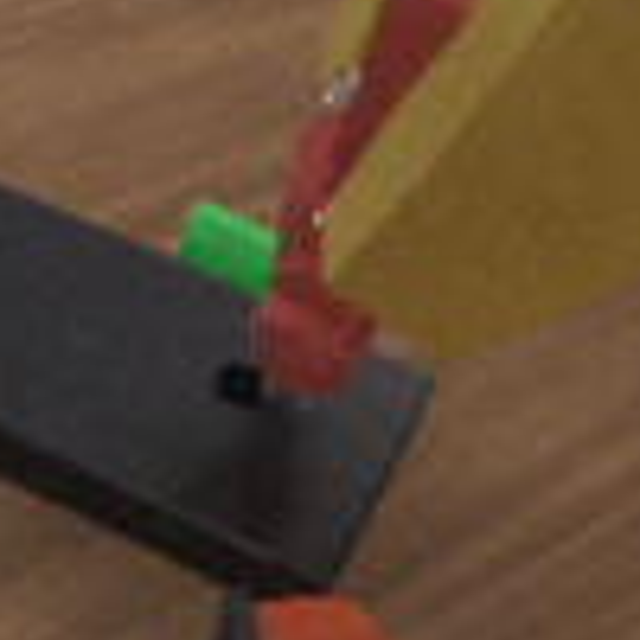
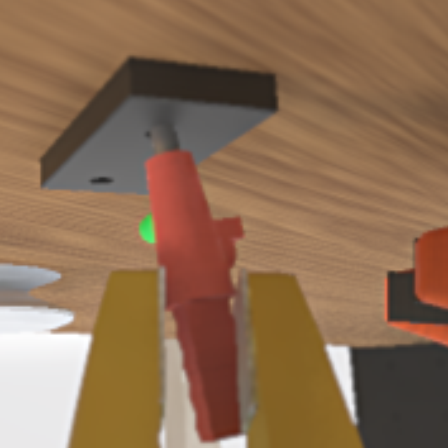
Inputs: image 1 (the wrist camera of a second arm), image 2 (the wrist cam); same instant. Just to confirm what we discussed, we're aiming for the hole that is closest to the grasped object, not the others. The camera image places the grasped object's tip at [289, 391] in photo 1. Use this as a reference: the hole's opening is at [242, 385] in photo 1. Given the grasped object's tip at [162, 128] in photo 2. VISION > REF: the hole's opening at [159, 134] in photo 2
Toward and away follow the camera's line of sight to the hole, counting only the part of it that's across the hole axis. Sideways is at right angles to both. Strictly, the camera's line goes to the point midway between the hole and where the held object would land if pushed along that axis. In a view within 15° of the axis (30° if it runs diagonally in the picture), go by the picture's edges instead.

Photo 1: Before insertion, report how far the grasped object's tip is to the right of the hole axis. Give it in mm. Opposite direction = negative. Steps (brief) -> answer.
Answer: Tip at [289, 391], hole at [242, 385]
Gap along the axis ≈ 0.4 mm
Pushed straight in, it lands at [288, 395]
Its miss has a component of 47.2 px right
Scale that way ≈ 13.76 px/mm
Offset = 47.2 / 13.76 = 3.4 mm
So: +3.4
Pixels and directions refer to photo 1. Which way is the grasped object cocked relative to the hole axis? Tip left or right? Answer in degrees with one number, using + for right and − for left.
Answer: -3
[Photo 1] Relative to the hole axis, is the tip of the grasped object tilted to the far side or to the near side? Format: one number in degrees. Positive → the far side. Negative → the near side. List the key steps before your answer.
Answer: Tip at [289, 391]
30 mm back along its center line: [392, 121]
If it were straight, that would be at [380, 65]
The difference has a component of 46.0 px to the near side
At about 10.28 px/mm, that's 46.0 / 10.28 = 4.5 mm
Its tail end leans asin(4.5 / 30) = 9° that way, so its tip points to the far side
So: +9
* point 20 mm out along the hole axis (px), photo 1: [293, 181]
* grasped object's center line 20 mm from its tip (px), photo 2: [191, 264]
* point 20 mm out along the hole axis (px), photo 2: [166, 268]
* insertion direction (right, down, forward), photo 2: [-0.03, -0.98, 0.22]
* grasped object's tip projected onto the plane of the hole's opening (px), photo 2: [162, 126]
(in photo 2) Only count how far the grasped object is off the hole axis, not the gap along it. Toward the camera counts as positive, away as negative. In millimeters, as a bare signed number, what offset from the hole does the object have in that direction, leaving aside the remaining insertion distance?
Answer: 3.4
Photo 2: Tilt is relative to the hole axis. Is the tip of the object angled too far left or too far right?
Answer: Too far left
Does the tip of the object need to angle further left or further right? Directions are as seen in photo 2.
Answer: Further right
